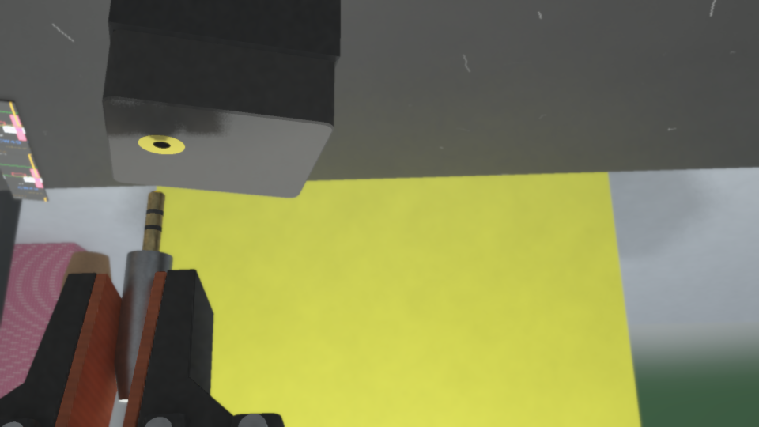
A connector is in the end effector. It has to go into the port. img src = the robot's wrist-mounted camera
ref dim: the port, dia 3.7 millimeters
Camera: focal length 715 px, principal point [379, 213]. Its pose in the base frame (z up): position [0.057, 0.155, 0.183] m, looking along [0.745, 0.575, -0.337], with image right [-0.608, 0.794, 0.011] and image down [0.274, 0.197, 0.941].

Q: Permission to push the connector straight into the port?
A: Yes. It's lined up and straight, so guide it straight in.

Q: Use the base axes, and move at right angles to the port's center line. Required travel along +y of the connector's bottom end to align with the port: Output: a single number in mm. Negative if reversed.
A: 0

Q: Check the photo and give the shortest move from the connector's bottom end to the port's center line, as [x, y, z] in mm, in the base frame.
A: [0.0, 0.0, 0.0]

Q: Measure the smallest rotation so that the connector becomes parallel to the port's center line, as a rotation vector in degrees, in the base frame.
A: [0, 0, 0]

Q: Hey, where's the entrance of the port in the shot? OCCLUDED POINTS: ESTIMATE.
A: [161, 144]

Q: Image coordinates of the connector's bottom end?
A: [157, 192]

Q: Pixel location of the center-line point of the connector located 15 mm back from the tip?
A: [149, 261]

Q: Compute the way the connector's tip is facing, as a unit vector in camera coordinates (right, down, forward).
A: [-0.01, -0.94, 0.34]

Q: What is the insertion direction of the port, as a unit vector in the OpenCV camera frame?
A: [-0.01, -0.94, 0.34]

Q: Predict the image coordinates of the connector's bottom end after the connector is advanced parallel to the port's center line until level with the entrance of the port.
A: [161, 144]

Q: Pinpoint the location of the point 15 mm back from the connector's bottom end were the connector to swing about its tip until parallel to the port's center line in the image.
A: [150, 261]
